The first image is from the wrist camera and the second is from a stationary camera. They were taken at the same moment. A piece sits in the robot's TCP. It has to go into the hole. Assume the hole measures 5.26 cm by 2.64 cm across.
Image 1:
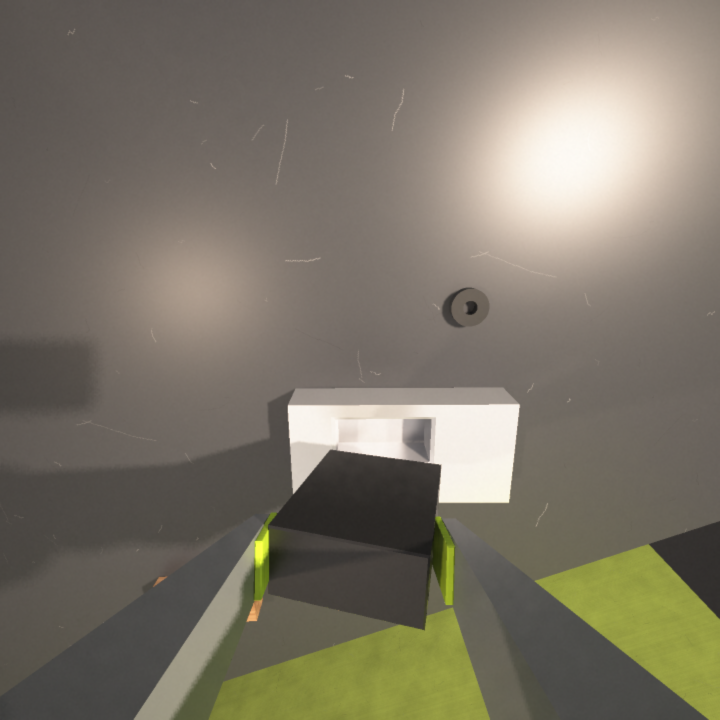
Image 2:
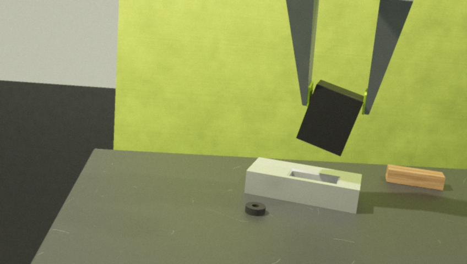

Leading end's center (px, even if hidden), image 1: (383, 481)
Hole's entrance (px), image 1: (383, 442)
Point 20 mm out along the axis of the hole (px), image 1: (385, 461)
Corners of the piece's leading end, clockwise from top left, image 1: (331, 450), (440, 465), (436, 514), (330, 497)
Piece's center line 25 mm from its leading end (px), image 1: (371, 510)
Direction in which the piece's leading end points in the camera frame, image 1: [0.24, -0.17, 0.96]
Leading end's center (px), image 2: (319, 143)
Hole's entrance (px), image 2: (313, 176)
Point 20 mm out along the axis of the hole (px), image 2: (316, 158)
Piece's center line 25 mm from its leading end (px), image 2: (328, 123)
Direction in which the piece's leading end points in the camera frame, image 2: [-0.28, 0.88, 0.38]
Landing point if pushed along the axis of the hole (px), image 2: (315, 176)
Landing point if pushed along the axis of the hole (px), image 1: (379, 443)
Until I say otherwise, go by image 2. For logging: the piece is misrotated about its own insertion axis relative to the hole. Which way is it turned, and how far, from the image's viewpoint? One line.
clockwise 2 degrees
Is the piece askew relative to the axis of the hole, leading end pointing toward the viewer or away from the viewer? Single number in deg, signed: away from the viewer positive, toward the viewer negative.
7
